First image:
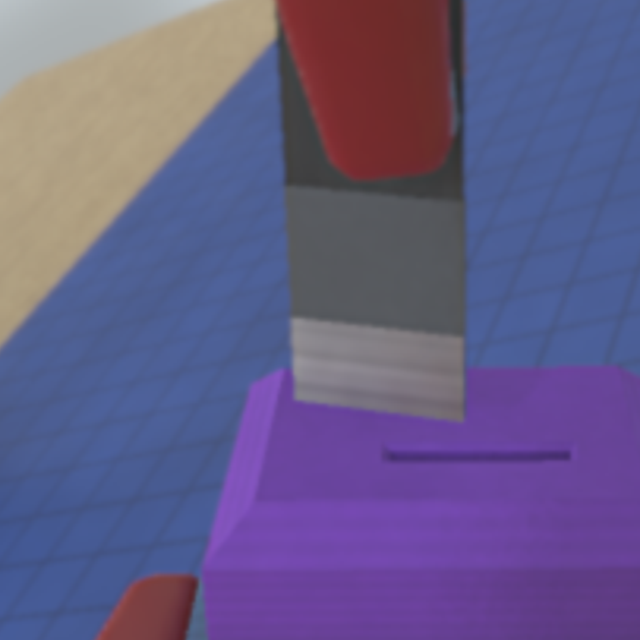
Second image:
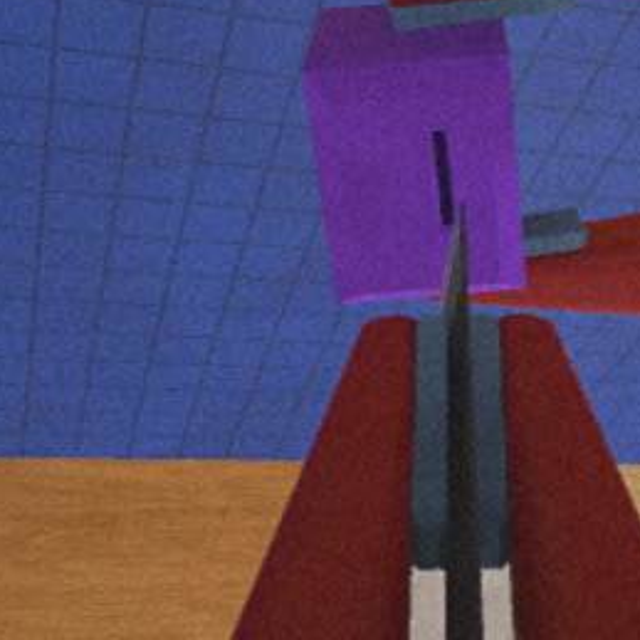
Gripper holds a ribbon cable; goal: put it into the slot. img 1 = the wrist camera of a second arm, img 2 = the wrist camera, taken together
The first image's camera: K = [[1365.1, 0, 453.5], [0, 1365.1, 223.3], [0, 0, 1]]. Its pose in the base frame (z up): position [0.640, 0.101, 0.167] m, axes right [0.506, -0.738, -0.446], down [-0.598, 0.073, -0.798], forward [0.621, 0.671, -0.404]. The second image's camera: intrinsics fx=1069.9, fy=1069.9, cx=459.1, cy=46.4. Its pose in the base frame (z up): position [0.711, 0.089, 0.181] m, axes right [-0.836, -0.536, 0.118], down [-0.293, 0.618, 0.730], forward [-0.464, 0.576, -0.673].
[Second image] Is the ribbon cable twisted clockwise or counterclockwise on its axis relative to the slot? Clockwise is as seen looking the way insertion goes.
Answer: clockwise
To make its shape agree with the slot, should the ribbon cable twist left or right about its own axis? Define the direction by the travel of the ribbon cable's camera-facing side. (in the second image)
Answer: left
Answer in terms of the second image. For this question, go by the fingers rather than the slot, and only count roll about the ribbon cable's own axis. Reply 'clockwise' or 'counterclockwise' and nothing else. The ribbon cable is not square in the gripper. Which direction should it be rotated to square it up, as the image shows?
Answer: counterclockwise
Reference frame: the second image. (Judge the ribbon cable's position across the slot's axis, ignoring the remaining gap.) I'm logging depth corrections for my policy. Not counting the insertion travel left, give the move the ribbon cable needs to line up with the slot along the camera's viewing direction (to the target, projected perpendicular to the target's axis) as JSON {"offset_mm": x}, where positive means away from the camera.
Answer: {"offset_mm": -4.3}
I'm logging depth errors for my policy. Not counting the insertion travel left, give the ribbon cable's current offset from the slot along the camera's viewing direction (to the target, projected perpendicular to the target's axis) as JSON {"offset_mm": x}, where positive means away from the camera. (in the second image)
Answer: {"offset_mm": 4.3}
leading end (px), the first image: (379, 407)
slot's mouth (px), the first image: (480, 451)
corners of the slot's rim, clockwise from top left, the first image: (389, 445), (570, 444), (572, 457), (388, 458)
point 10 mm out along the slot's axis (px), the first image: (481, 242)
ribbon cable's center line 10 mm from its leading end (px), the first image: (373, 191)
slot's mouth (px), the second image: (443, 180)
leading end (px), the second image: (452, 247)
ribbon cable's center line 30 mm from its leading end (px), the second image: (461, 581)
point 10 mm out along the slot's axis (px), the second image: (444, 252)
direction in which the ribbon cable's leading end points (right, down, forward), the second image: [-0.02, -0.36, 0.93]
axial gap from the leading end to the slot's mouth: 2.4 mm
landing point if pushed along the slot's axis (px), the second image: (452, 230)
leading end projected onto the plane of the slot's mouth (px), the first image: (381, 455)
